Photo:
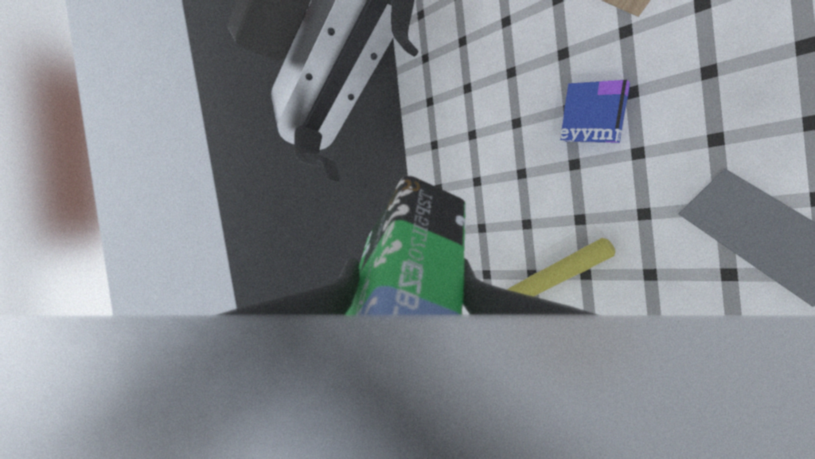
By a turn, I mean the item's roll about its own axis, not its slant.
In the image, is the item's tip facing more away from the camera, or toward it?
away

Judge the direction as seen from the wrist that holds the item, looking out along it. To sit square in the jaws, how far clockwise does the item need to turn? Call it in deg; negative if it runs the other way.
-24.6

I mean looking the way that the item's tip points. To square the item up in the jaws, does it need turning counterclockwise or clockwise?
counterclockwise
